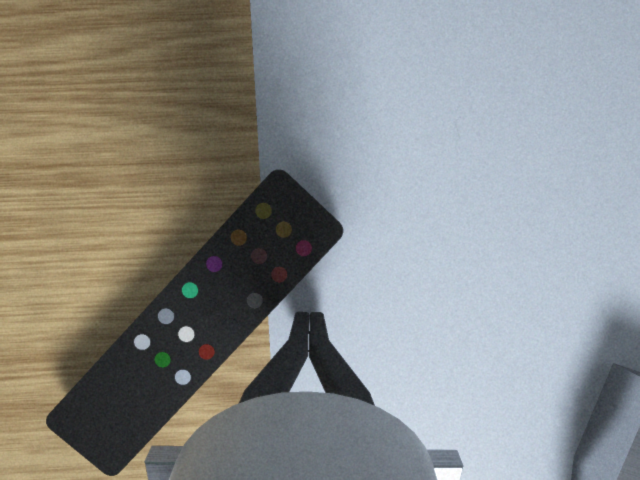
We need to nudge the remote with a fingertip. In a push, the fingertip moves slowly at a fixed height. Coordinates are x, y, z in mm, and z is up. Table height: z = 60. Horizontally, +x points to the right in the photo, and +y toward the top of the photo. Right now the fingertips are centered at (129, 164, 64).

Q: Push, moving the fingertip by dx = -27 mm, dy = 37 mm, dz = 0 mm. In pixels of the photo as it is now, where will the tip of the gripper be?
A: (251, 245)

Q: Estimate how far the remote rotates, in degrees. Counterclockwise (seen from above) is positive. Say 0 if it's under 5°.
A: 23

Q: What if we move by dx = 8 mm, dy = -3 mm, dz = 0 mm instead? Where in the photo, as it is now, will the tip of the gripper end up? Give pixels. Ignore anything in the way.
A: (324, 328)
